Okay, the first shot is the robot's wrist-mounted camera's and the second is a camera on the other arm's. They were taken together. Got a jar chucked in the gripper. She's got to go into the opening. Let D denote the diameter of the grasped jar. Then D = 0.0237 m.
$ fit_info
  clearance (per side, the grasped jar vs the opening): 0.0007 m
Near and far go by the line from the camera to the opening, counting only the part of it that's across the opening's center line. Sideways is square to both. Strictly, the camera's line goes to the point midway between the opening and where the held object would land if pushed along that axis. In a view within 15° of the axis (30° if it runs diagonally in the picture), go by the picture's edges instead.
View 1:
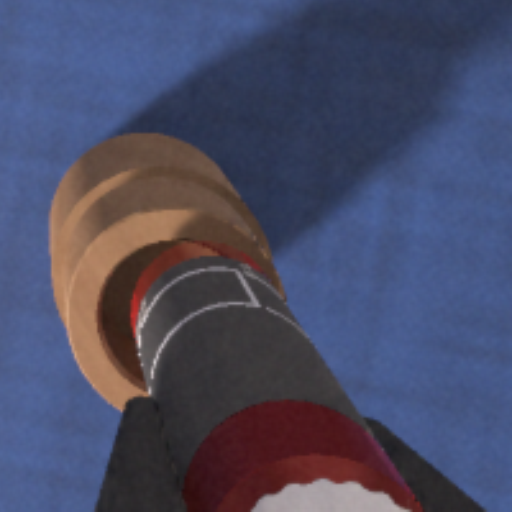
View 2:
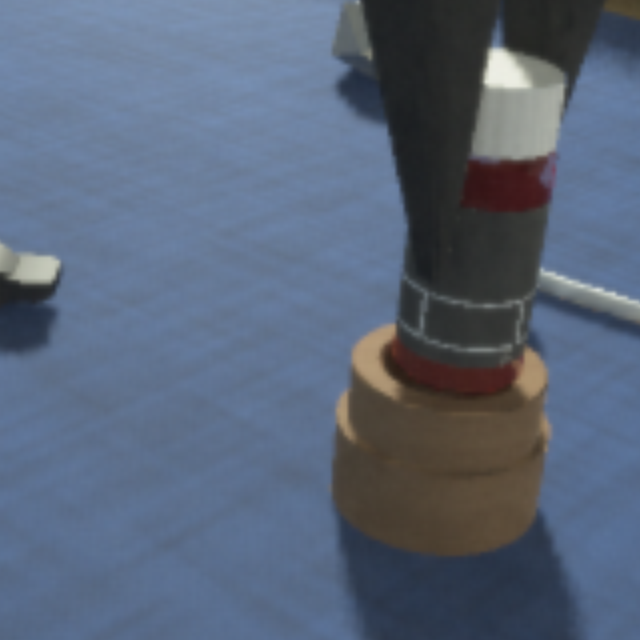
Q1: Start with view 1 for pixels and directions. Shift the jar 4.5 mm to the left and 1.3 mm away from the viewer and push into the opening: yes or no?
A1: Yes. It's already straight, so go ahead.
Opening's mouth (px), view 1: (177, 318)
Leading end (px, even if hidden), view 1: (201, 307)
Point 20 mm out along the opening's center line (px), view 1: (211, 415)
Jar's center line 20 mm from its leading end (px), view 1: (242, 400)
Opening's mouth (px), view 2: (450, 363)
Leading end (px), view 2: (456, 368)
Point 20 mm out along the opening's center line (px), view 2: (462, 265)
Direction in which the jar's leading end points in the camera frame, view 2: [-0.06, 0.82, 0.57]
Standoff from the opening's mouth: 1.5 mm
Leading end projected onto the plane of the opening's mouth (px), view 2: (455, 375)
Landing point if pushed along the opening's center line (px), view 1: (199, 302)
